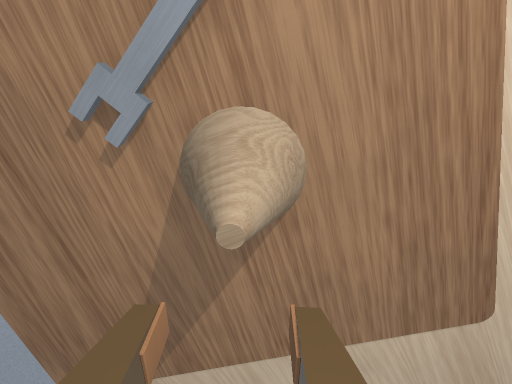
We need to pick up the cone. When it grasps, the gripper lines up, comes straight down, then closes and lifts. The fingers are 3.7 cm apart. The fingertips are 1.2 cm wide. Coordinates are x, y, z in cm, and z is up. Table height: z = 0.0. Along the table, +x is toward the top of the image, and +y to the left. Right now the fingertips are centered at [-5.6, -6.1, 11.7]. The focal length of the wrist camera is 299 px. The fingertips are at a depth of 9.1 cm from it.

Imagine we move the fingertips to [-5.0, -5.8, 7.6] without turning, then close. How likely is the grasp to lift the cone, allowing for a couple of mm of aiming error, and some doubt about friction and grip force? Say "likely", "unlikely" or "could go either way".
likely
